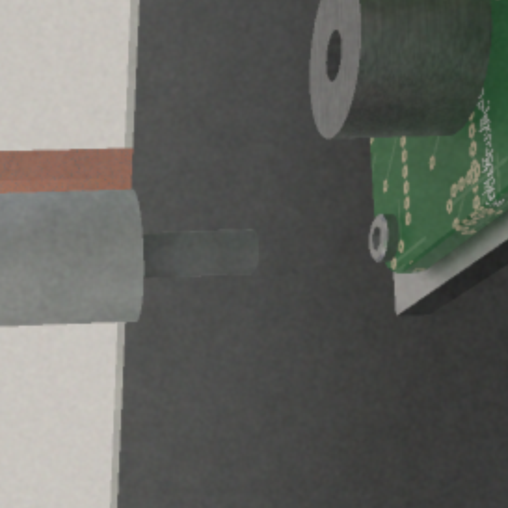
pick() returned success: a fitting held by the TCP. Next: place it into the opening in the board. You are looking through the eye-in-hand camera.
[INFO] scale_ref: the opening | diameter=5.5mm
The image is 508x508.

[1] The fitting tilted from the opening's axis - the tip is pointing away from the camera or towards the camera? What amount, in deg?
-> 1 degree away

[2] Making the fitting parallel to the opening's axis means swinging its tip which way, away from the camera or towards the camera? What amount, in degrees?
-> 1 degree towards

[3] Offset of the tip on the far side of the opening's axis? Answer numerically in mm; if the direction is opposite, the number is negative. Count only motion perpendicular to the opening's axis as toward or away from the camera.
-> -11.7

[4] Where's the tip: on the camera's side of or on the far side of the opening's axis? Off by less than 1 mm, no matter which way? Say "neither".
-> Camera's side

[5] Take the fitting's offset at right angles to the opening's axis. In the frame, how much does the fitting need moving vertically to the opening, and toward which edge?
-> 20.7 mm, toward the top edge
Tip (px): x=253, y=251
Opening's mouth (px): x=333, y=55
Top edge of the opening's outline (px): x=335, y=29
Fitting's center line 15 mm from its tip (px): x=119, y=256
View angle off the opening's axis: 72 degrees
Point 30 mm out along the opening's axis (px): x=74, y=61
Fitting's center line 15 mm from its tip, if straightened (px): x=118, y=255
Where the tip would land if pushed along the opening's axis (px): x=355, y=248
